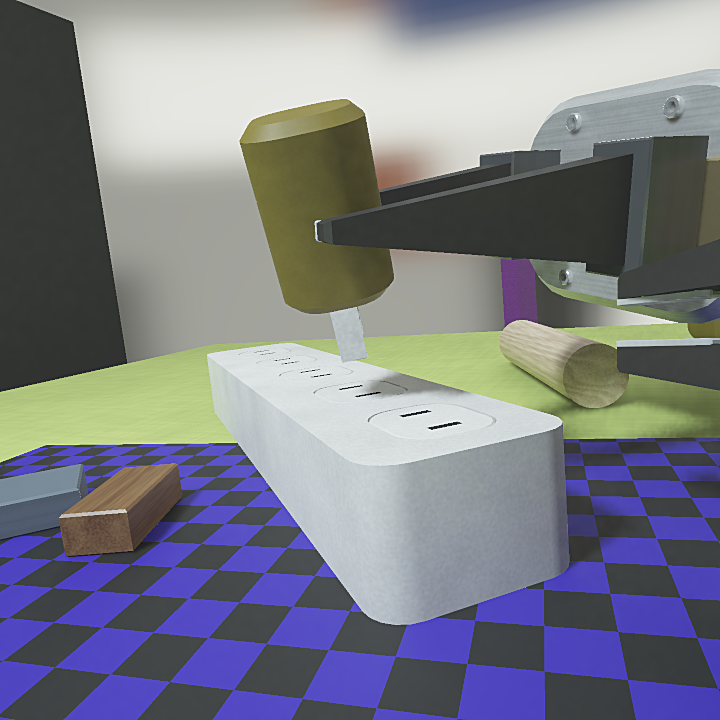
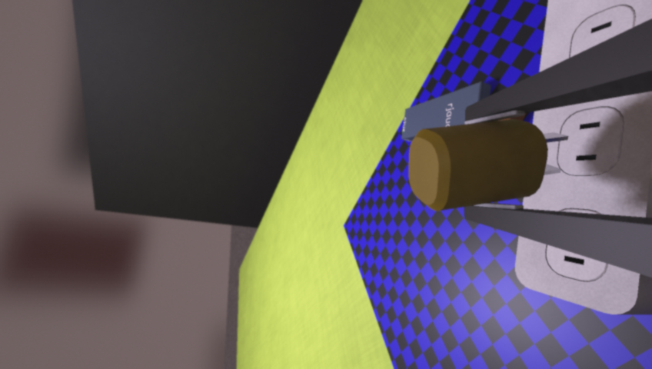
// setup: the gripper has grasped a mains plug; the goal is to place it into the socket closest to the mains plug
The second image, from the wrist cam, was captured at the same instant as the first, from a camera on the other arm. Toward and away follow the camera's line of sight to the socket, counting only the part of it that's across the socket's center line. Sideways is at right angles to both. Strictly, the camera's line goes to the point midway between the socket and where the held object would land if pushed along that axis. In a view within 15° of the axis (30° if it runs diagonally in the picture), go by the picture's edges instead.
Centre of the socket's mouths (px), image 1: (359, 390)
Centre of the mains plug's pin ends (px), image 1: (353, 347)
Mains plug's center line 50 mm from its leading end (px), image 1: (306, 141)
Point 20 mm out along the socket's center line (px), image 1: (351, 315)
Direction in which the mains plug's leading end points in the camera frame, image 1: [0.19, 0.86, 0.48]
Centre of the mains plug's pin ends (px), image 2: (557, 152)
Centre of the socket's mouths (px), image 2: (587, 141)
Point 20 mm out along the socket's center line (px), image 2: (555, 129)
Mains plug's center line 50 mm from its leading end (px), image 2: (437, 168)
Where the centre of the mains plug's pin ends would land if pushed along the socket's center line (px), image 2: (577, 158)
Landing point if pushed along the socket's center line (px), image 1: (358, 396)
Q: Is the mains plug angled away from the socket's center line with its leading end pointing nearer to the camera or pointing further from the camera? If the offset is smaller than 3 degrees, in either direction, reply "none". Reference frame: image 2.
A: Nearer
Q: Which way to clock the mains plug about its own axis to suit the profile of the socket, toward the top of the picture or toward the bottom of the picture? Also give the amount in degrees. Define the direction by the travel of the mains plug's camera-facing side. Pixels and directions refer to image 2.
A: Up, 20 degrees
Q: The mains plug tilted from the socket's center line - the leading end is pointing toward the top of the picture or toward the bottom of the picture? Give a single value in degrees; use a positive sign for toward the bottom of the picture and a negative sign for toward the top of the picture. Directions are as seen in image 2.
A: -21
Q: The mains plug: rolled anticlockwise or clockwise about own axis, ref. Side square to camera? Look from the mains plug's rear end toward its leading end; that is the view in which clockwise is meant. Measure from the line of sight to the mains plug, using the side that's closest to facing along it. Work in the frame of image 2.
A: Clockwise
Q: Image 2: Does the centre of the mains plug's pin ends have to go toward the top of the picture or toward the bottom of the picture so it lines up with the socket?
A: Up
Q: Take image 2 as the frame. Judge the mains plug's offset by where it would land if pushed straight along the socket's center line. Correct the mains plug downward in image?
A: No
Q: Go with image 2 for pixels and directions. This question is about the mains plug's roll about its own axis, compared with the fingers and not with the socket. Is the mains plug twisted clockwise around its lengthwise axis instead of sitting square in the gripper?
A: Yes
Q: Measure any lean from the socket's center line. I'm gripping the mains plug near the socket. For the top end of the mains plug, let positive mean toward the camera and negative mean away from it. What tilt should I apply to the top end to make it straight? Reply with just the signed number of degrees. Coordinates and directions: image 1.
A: -21
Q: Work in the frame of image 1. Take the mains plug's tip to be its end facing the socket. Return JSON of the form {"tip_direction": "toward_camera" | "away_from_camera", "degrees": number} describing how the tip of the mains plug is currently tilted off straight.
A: {"tip_direction": "away_from_camera", "degrees": 21}
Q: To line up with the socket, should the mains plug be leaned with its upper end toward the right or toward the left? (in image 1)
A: Its upper end should be leaned toward the right.
